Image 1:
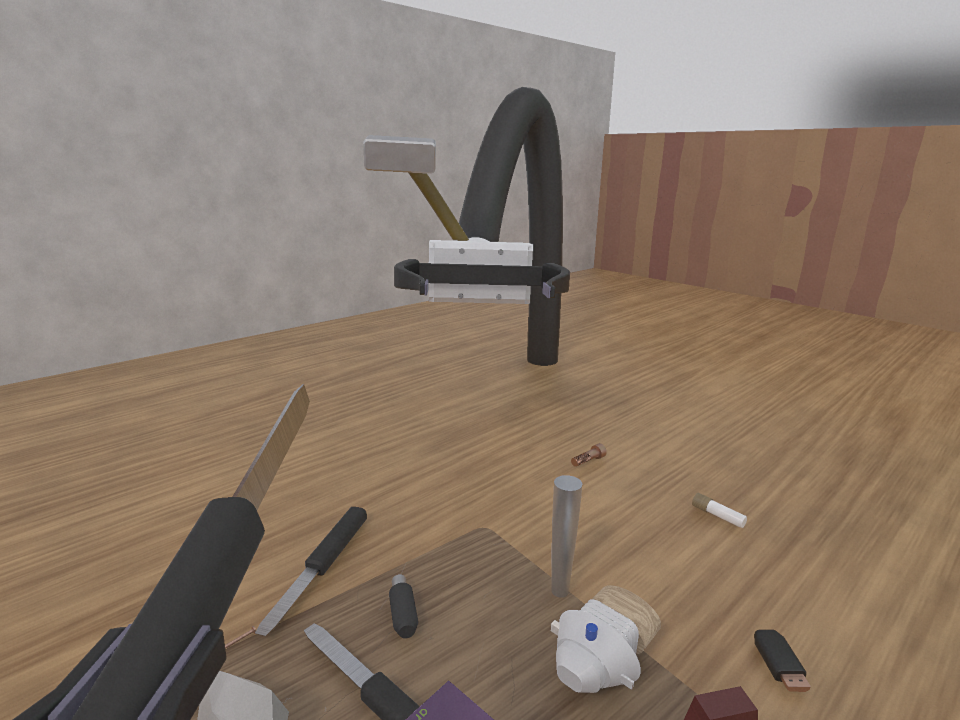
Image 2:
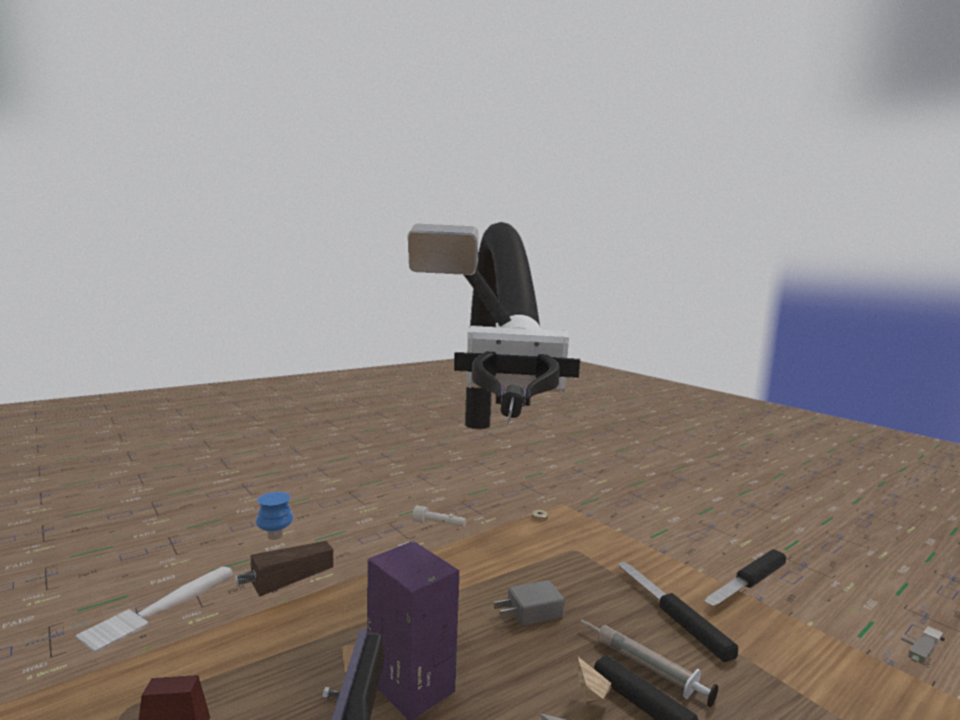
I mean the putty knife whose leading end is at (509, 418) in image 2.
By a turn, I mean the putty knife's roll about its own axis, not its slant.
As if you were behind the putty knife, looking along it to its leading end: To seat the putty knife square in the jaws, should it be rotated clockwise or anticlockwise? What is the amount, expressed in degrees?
Clockwise, 8°
